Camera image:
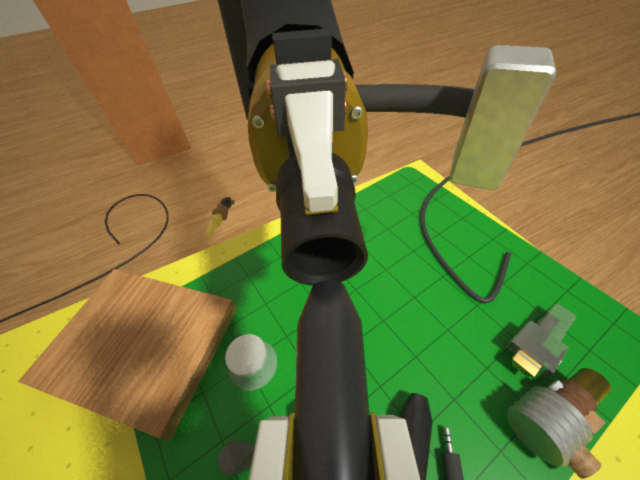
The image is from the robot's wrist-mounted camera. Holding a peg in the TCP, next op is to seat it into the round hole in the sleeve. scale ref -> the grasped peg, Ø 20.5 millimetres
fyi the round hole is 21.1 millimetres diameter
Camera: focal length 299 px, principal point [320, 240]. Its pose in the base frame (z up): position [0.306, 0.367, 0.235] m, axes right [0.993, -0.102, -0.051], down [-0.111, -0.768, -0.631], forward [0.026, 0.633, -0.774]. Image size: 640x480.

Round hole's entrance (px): [325, 262]
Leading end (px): [328, 287]
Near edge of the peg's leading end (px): [327, 280]
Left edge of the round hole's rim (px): [292, 267]
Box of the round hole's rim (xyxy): [292, 241, 357, 280]
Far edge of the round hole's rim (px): [327, 280]
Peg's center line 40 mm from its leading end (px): [332, 426]
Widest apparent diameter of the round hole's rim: 66 px
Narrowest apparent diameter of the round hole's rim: 38 px
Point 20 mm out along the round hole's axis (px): [333, 321]
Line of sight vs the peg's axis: 67 deg
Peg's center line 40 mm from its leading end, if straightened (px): [347, 423]
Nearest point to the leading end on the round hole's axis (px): [326, 270]
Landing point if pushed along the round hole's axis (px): [327, 279]
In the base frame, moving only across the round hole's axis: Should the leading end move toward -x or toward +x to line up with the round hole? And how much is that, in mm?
-x, 0.4 mm
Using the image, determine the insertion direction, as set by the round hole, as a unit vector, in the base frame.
[0.00, 1.00, -0.01]
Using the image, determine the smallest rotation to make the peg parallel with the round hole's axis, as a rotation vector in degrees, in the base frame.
[-8, 0, 6]
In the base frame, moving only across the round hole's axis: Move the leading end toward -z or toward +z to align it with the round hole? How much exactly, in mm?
+z, 10.3 mm
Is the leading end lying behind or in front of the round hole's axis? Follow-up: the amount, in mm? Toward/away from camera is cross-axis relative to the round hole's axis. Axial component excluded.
Behind, 10.3 mm
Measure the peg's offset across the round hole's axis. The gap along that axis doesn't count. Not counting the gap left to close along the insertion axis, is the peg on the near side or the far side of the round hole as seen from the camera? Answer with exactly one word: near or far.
far
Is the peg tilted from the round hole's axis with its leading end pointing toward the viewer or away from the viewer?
Toward
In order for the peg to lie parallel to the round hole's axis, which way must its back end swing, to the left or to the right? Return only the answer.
Right
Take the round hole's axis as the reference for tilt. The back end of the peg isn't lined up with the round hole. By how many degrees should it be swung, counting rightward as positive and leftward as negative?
+6°
